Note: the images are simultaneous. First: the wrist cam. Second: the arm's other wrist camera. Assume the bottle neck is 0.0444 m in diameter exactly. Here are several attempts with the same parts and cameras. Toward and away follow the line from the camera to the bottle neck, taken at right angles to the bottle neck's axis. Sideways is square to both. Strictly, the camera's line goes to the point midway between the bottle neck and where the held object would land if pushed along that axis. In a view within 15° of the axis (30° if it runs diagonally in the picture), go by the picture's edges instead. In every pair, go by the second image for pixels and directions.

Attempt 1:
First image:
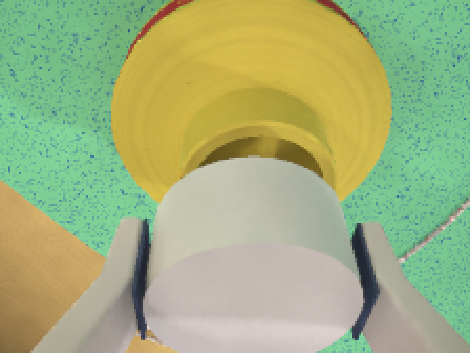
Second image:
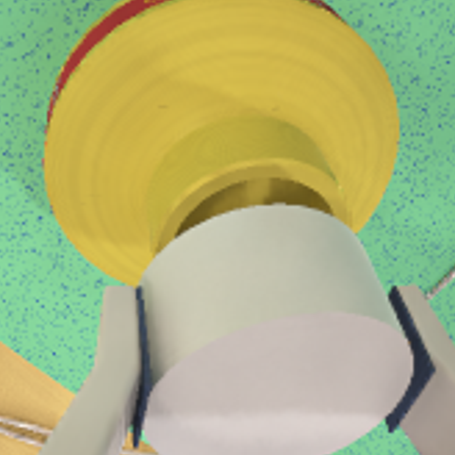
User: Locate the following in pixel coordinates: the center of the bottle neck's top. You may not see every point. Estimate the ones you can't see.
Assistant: (255, 247)
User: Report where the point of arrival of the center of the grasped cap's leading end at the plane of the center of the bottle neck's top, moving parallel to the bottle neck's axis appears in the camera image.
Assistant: (240, 255)
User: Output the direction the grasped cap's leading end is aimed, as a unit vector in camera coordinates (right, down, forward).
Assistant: [0.01, -0.61, 0.79]

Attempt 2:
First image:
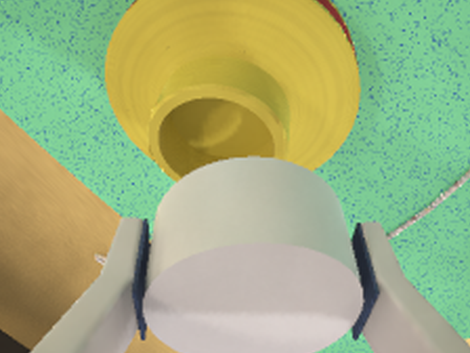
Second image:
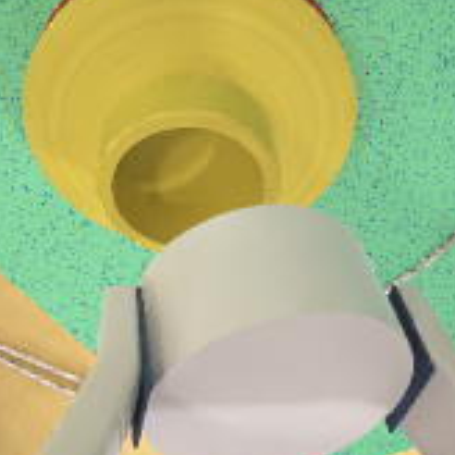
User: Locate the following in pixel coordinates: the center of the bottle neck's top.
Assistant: (188, 192)
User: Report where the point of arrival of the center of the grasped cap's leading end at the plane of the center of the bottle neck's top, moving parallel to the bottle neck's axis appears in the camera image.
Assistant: (245, 199)
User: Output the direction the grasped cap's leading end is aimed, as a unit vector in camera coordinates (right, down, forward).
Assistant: [0.01, -0.61, 0.79]

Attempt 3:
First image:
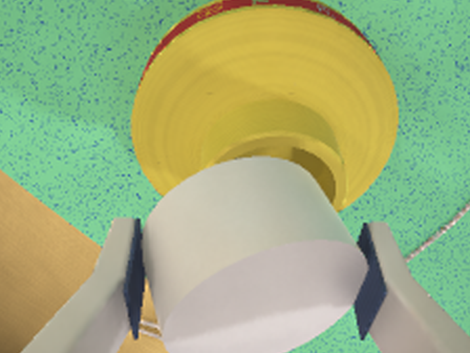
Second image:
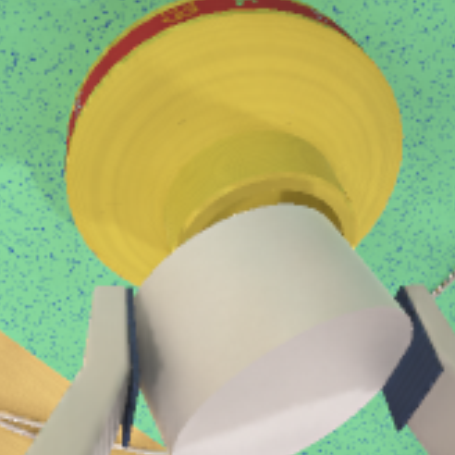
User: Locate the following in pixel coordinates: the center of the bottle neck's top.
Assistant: (268, 255)
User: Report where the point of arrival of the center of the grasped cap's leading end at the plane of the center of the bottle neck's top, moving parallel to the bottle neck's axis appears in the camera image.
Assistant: (220, 240)
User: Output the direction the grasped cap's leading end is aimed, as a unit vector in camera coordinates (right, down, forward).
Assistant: [-0.29, -0.61, 0.73]

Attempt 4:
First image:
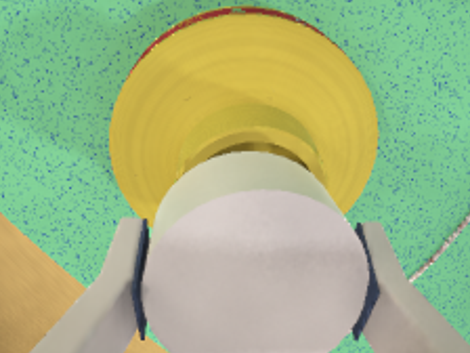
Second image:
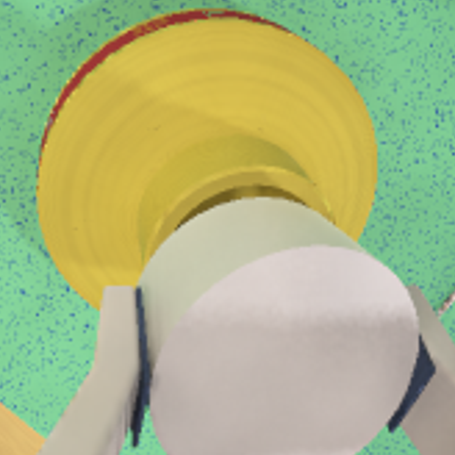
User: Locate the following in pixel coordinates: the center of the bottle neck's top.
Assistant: (245, 259)
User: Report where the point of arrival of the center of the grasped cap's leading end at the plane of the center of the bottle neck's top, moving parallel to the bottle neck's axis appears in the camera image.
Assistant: (231, 270)
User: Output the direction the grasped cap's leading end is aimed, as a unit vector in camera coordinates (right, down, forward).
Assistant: [-0.04, -0.30, 0.95]

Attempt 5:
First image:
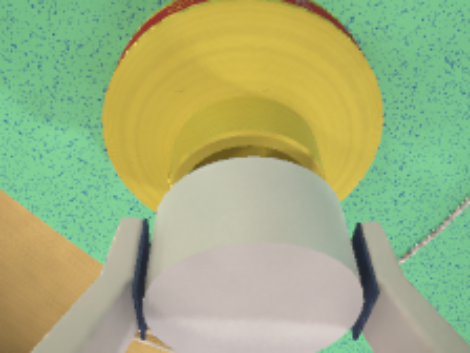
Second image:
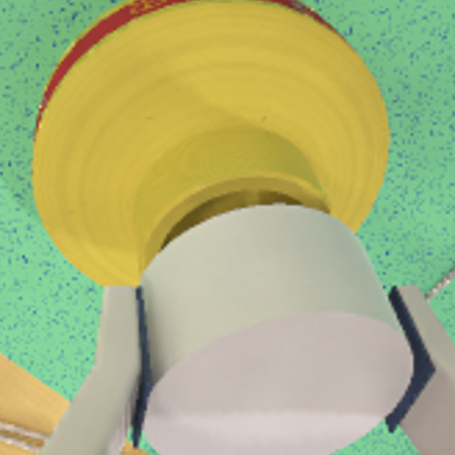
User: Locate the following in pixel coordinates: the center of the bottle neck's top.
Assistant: (241, 258)
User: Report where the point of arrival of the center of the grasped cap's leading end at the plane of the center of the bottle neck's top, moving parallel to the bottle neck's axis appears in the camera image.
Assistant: (241, 258)
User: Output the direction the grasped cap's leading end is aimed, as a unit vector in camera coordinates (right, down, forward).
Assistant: [0.01, -0.61, 0.79]
